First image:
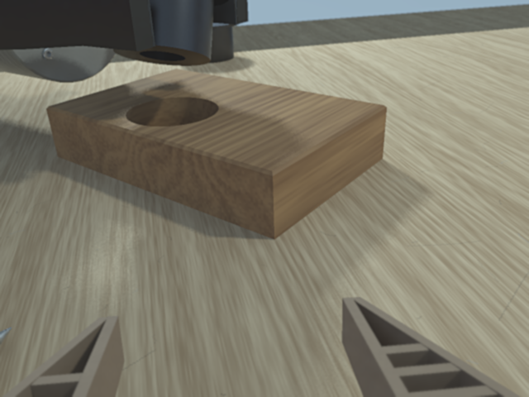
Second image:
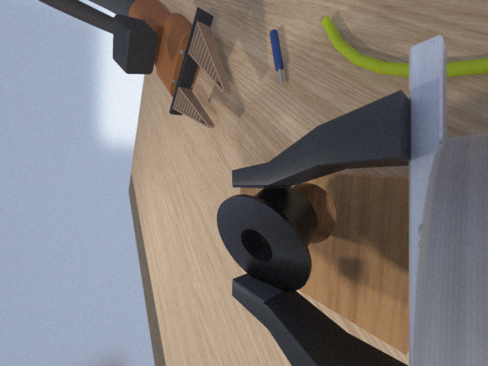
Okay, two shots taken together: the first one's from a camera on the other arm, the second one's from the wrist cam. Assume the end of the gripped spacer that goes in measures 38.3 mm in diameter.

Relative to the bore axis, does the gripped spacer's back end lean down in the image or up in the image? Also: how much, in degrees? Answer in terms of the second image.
24.8° down
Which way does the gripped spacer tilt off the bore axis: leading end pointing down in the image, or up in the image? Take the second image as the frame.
Up
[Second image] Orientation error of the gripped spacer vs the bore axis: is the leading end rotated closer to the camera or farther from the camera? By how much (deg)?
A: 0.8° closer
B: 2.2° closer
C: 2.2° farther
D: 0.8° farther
C
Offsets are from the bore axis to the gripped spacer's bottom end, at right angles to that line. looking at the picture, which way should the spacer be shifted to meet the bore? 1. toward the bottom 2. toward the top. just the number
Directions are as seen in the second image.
1
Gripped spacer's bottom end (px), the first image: (162, 56)
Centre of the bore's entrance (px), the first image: (172, 110)
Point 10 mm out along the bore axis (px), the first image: (169, 87)
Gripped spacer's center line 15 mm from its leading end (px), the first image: (164, 18)
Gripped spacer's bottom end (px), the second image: (284, 214)
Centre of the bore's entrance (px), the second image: (306, 212)
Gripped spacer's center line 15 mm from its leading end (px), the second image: (270, 229)
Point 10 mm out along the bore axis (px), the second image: (297, 214)
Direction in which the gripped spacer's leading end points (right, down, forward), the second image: [0.62, -0.40, 0.68]
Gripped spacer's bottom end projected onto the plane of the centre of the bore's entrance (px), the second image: (307, 211)
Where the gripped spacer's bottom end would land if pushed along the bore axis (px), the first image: (169, 111)
